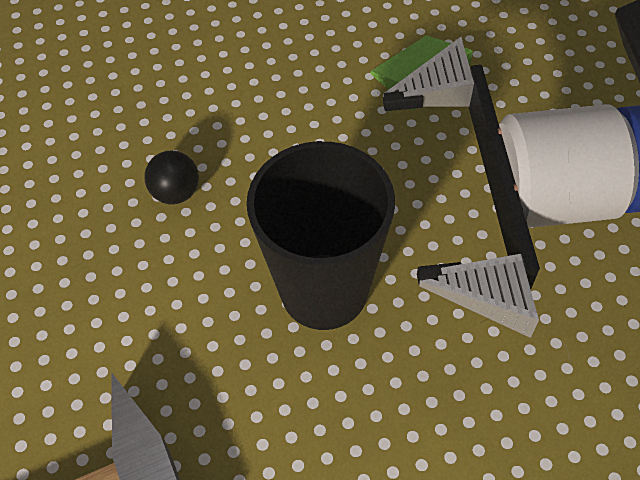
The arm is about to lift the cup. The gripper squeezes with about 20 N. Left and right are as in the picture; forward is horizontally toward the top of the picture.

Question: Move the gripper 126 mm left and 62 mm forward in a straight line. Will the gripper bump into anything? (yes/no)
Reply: yes
